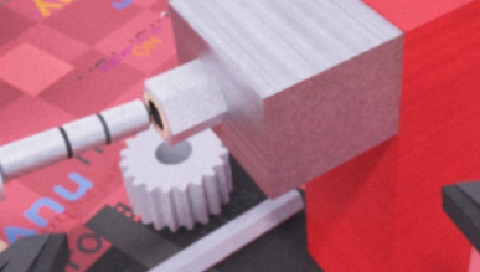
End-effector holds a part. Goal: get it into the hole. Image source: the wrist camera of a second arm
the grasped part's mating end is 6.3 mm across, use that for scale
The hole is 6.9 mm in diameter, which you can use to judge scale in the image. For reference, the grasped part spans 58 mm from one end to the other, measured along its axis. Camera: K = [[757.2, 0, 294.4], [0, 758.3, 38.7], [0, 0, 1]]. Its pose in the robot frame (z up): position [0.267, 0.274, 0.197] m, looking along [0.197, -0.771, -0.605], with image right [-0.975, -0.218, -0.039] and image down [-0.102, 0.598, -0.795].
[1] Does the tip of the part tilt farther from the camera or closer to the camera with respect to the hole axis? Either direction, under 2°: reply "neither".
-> Farther

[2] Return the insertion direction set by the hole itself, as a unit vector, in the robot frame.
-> [-0.69, -0.72, 0.00]

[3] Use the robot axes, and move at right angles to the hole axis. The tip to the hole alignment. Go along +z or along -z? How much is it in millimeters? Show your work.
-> Move down in the image ≈ 1.0 mm, along [-0.49, 0.47, -0.73]
Move farther from the camera ≈ -0.6 mm, along [0.53, -0.51, -0.68]
z: 1.0 × -0.73 + -0.6 × -0.68 = -0.3 mm
Final answer: -z, 0.3 mm

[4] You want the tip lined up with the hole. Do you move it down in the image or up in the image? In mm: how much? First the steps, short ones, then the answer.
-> Tip at (147, 113), hole at (156, 115)
Gap along the axis ≈ 1.4 mm
Pushed straight in, it lands at (153, 110)
Its miss has a component of 5.2 px up in the image
Scale that way ≈ 5.02 px/mm
Offset = 5.2 / 5.02 = 1.0 mm
Final answer: Down, 1.0 mm

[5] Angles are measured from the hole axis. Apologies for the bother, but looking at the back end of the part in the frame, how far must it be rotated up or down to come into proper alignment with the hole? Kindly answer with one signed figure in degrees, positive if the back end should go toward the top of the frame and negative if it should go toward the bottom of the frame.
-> -4°
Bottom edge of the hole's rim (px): (163, 130)
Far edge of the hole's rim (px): (152, 116)
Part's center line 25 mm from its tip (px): (21, 158)
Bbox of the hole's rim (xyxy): [148, 99, 164, 130]
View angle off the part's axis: 72°
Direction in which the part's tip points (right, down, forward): [0.82, -0.28, 0.50]
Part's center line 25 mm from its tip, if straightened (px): (23, 168)
